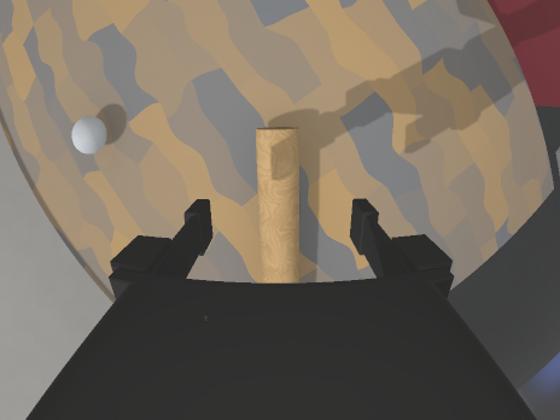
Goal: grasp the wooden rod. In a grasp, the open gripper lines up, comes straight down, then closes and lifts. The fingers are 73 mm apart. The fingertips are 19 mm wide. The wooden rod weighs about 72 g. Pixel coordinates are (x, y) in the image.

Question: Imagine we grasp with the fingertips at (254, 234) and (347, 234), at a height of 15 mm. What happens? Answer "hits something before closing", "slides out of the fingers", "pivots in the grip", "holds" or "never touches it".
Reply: holds
